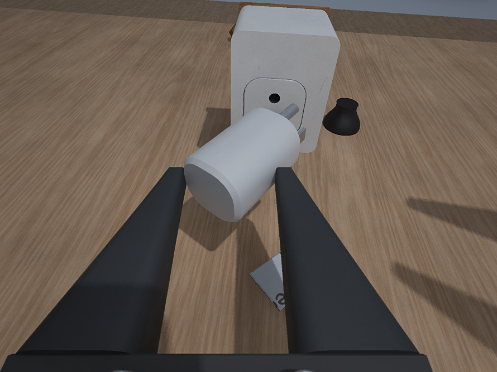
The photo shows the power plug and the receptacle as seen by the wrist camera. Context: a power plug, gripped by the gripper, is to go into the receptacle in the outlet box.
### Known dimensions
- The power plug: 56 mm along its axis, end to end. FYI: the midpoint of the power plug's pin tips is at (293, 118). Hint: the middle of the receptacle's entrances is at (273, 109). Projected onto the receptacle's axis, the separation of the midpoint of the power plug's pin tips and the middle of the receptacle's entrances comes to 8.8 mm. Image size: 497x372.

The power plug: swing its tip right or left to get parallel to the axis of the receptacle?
left
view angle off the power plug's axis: 44 degrees
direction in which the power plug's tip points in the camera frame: [0.62, -0.56, 0.55]
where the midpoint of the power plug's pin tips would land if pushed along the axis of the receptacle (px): (292, 108)
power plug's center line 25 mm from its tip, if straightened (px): (296, 152)
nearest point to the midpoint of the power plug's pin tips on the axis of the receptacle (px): (273, 119)
